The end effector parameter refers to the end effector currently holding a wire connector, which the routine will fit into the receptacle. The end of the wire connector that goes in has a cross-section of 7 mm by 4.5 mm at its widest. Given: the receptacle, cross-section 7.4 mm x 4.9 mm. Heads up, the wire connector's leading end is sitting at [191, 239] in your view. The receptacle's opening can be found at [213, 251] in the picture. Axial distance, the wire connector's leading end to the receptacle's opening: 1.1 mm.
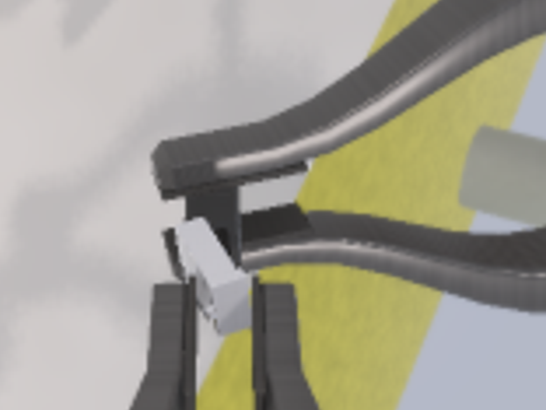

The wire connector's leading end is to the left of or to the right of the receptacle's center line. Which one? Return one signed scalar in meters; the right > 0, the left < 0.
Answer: -0.003
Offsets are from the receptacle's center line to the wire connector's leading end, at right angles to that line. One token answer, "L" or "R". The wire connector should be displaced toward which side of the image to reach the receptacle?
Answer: R
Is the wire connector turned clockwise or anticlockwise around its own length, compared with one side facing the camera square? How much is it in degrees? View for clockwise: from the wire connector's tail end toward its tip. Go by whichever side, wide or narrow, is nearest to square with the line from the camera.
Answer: 17° clockwise
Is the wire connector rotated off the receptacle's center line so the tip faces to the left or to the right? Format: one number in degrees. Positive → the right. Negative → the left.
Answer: -20
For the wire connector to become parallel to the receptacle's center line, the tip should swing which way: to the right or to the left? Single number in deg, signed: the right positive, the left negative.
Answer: 20
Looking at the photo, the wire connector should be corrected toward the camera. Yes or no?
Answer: No
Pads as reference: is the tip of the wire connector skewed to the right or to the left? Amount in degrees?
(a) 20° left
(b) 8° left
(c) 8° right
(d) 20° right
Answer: a
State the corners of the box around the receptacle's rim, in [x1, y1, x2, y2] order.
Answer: [193, 227, 233, 274]
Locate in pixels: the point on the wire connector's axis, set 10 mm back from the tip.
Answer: [215, 277]
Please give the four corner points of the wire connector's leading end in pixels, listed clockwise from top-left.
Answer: [173, 224], [203, 215], [210, 254], [180, 263]
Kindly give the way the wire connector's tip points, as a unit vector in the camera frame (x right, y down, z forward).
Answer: [-0.36, -0.50, 0.79]
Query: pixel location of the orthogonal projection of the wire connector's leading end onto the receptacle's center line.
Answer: [213, 255]
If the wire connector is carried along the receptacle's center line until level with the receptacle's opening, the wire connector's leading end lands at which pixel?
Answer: [192, 235]
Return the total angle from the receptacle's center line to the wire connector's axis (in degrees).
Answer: 20
